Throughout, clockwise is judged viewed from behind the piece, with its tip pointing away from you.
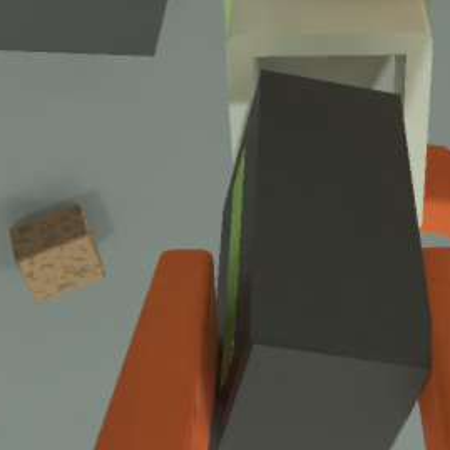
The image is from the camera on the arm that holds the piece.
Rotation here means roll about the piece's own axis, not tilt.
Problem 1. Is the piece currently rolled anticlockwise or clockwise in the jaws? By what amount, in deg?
clockwise, 14.3 degrees
